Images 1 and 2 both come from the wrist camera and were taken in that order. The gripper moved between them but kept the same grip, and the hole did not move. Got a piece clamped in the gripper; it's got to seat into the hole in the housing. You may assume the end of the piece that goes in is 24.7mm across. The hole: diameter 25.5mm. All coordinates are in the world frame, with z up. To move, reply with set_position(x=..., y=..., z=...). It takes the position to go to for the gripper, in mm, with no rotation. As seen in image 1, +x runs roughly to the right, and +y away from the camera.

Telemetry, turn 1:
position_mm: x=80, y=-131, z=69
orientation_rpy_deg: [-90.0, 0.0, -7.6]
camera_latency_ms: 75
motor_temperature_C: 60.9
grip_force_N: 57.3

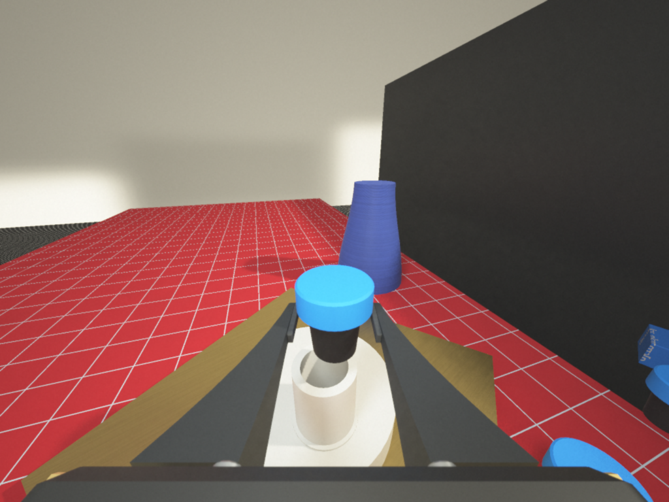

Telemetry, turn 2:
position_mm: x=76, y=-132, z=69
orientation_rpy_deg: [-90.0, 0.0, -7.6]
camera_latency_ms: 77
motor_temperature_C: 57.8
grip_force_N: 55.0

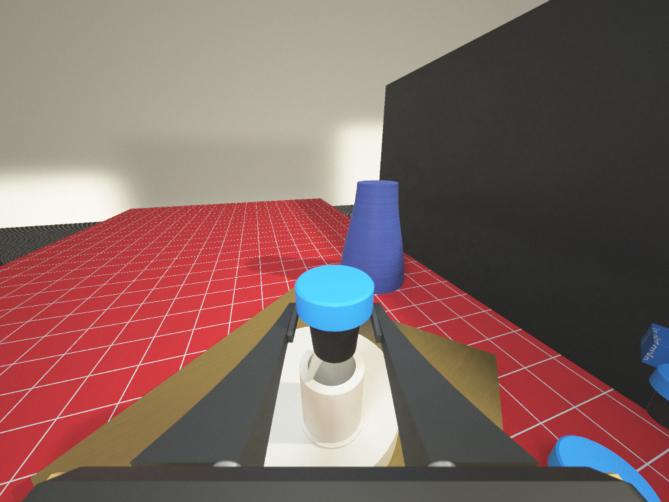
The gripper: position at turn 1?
x=80, y=-131, z=69
